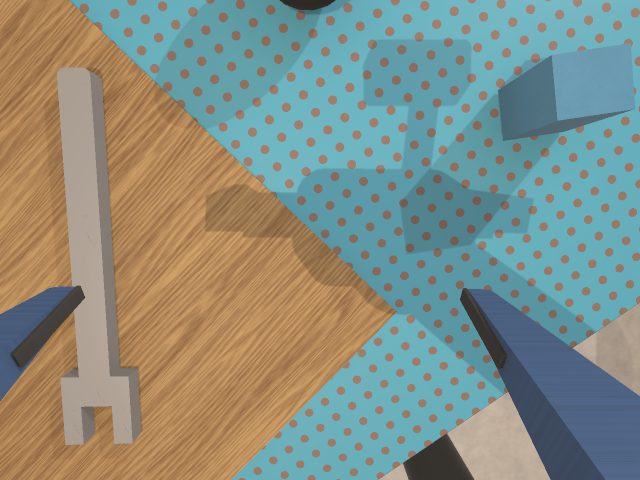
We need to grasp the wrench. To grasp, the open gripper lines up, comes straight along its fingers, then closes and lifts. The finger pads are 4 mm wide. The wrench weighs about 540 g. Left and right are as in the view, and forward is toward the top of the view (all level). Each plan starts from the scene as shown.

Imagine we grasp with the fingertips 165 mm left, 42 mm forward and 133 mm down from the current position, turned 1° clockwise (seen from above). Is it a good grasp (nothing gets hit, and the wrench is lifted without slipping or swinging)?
No

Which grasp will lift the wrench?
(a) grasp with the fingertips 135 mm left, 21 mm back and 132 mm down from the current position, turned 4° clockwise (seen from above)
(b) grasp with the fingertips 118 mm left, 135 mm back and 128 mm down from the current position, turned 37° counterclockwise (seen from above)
(a)

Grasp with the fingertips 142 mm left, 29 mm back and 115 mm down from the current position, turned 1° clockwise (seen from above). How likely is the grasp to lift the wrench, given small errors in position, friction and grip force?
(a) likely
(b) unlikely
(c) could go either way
b

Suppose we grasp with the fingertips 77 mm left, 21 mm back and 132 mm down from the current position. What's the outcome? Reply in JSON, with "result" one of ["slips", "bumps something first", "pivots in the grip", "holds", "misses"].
{"result": "bumps something first"}

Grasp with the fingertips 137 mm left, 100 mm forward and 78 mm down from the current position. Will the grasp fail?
Yes.

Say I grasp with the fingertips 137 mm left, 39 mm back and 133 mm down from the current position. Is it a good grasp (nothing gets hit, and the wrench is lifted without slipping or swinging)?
Yes

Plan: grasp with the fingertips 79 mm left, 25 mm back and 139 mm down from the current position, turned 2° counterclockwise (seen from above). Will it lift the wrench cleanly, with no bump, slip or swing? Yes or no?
No

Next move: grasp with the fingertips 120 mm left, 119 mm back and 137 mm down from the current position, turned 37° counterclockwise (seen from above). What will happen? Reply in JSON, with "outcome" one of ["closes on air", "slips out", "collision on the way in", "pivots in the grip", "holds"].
{"outcome": "pivots in the grip"}

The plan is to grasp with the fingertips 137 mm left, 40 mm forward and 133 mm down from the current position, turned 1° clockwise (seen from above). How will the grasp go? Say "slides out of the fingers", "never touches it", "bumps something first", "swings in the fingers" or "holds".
swings in the fingers

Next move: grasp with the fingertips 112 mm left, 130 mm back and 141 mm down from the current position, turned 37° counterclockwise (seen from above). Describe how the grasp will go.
A finger hits the table on the way in.
